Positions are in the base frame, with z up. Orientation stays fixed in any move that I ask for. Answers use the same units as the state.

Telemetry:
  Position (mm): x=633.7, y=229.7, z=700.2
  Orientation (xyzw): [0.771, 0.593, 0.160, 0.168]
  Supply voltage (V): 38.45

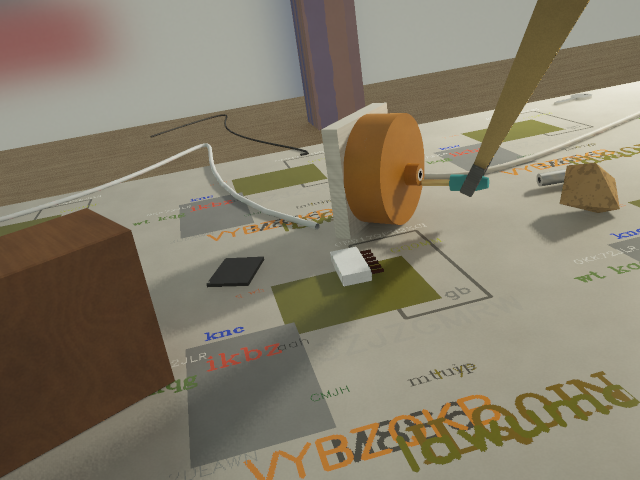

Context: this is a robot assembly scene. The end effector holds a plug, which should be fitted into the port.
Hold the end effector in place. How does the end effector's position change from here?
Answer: x=0.0, y=0.0, z=0.0
